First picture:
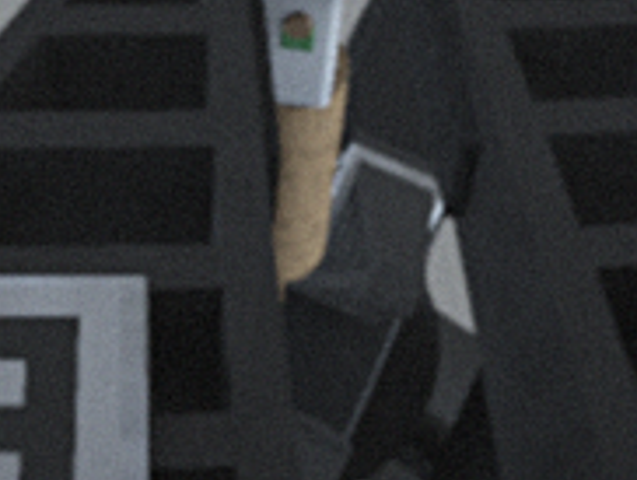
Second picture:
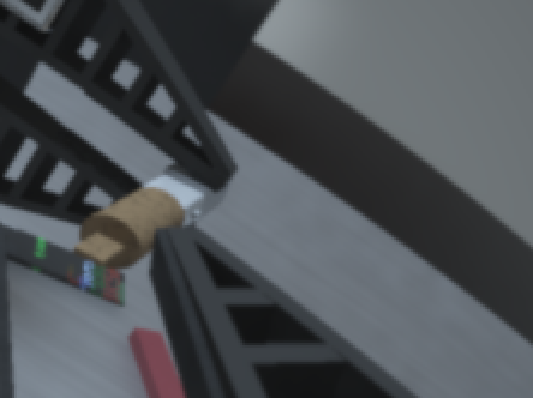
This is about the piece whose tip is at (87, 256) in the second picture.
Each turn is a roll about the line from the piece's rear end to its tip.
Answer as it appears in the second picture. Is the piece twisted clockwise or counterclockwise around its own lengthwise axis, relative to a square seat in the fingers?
Counterclockwise
